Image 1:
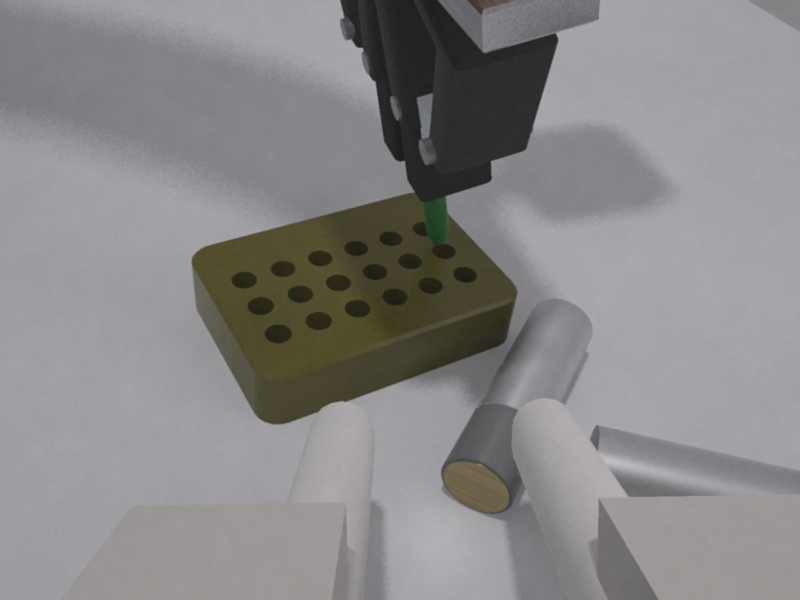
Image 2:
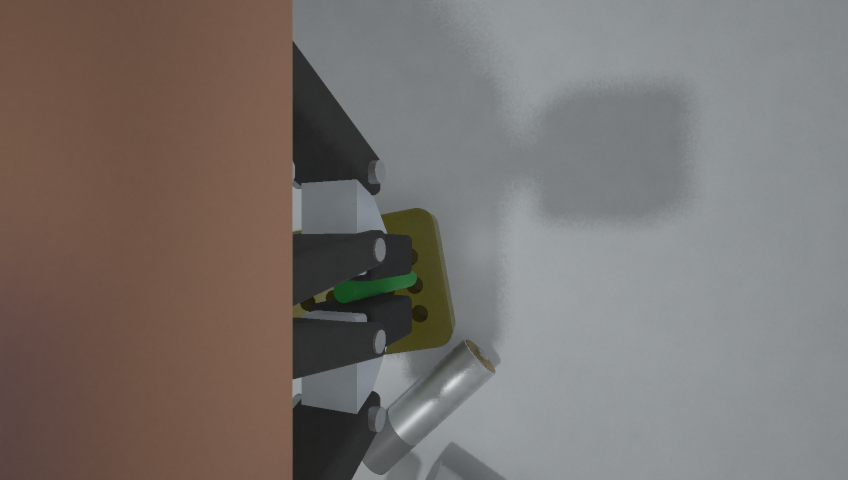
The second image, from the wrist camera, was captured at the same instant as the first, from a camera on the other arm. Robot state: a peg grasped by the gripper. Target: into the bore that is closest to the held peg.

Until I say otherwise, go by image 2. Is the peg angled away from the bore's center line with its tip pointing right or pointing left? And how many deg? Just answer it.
right, 12 deg

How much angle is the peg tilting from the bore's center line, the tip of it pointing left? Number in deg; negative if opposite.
-12

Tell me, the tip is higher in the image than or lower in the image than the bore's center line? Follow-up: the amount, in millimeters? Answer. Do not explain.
higher, 2.5 mm

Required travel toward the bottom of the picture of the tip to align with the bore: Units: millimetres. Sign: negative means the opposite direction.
2.5
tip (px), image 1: (438, 240)
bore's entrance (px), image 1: (443, 251)
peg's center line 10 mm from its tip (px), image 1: (435, 206)
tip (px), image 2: (412, 277)
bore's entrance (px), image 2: (414, 285)
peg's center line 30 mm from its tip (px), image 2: (364, 286)
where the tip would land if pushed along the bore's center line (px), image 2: (413, 277)
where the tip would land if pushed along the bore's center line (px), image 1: (437, 244)
